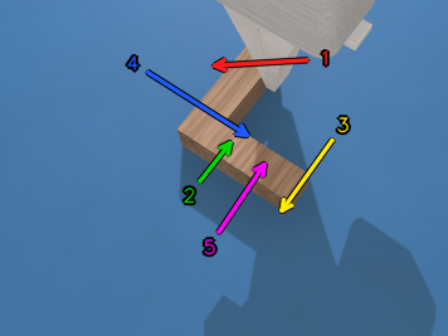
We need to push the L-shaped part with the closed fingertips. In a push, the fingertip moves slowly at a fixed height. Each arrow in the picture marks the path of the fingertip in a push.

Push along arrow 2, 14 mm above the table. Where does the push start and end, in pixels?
From (199, 181) to (230, 142)

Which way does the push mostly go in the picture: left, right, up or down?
up

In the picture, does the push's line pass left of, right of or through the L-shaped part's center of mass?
Through it

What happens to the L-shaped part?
It slides along with almost no turn.
